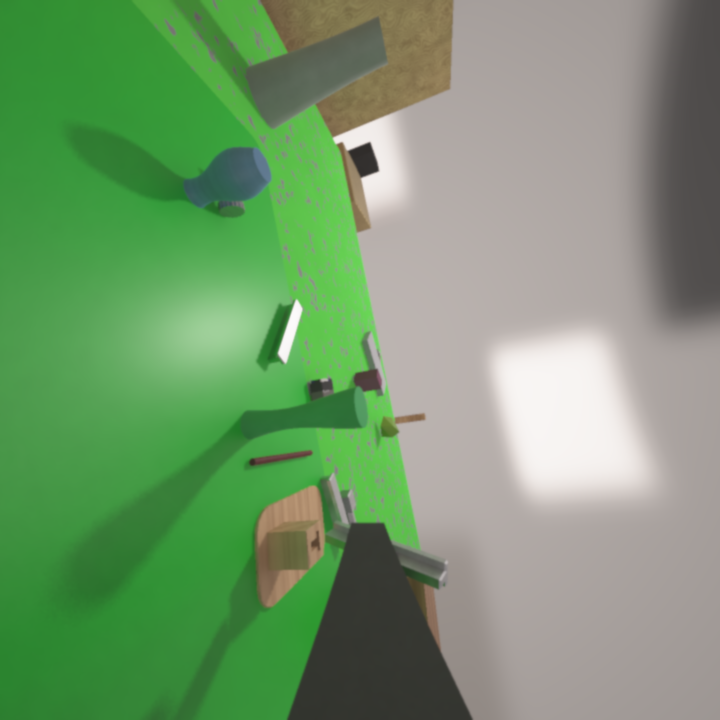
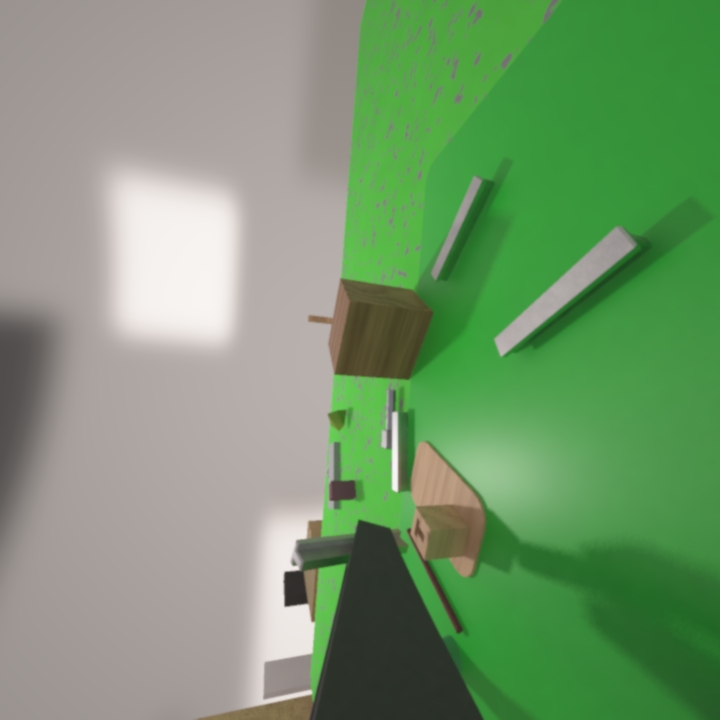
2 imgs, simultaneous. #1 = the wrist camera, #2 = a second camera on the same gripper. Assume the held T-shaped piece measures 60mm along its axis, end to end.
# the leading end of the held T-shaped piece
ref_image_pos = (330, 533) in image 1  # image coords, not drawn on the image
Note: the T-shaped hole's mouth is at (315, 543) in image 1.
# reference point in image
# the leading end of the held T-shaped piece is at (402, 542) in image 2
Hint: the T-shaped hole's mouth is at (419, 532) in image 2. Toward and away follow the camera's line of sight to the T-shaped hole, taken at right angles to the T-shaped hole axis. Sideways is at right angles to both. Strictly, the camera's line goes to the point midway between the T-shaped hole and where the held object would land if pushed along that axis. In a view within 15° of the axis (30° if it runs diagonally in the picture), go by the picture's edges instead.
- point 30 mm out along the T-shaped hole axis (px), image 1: (369, 541)
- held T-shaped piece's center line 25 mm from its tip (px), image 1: (371, 549)
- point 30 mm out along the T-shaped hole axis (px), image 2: (365, 536)
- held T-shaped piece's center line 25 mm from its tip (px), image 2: (364, 548)
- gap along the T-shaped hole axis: 9.4 mm
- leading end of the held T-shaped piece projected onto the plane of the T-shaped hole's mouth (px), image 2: (418, 541)
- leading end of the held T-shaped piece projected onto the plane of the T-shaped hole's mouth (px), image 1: (313, 534)
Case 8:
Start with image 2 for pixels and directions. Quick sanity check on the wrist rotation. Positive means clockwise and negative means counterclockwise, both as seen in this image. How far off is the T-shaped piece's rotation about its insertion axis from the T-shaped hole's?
-8°
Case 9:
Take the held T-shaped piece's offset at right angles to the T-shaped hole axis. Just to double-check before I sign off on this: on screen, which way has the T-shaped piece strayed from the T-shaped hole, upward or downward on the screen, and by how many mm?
Downward, 4.1 mm
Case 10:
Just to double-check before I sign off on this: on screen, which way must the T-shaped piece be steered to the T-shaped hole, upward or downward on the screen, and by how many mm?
Upward, 4.1 mm
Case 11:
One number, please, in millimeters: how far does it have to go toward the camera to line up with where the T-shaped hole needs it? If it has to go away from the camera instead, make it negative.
+2.6 mm
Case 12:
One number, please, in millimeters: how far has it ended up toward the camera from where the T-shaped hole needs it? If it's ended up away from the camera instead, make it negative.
-2.6 mm
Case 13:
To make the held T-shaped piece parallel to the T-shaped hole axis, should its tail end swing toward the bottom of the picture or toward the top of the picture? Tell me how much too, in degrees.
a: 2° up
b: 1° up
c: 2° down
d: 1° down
a
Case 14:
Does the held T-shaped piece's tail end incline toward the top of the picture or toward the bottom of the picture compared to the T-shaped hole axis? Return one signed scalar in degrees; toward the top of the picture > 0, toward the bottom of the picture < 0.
-2
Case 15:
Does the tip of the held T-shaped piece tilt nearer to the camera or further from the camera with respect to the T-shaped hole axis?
further
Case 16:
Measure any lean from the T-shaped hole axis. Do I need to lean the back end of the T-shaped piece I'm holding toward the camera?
No.
